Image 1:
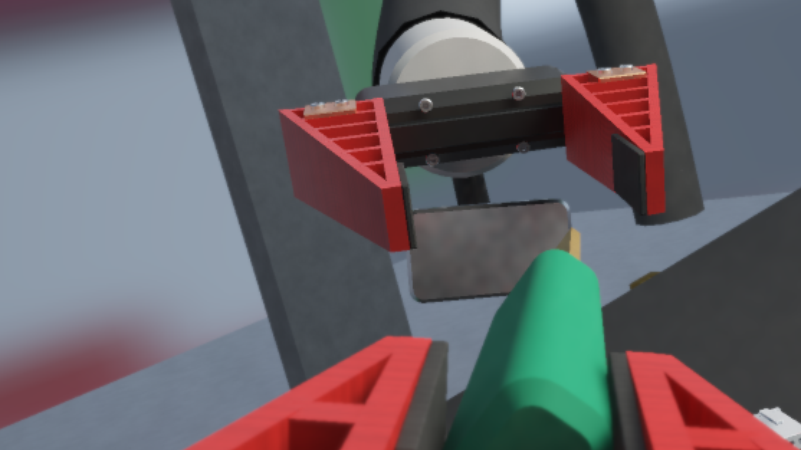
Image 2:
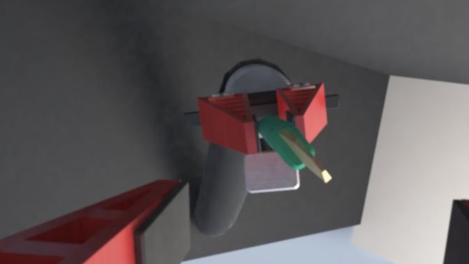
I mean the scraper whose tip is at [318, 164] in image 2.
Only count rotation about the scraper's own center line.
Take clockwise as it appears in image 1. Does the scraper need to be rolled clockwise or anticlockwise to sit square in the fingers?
Anticlockwise
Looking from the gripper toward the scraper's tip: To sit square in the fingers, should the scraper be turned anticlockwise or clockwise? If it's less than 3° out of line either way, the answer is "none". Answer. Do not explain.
Anticlockwise
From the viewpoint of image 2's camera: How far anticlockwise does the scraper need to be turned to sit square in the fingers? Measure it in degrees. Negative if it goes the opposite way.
-32
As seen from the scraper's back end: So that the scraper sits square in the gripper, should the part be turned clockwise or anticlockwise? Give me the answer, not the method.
Anticlockwise
